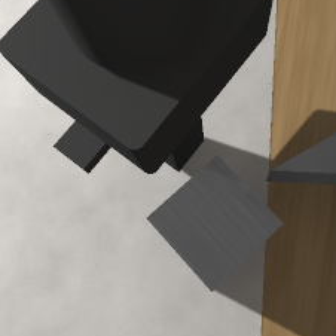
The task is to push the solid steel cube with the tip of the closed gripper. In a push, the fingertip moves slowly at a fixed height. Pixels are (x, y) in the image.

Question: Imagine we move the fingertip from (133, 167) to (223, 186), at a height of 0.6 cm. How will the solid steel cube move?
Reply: It slides, and turns clockwise by about 25° (seen from above).
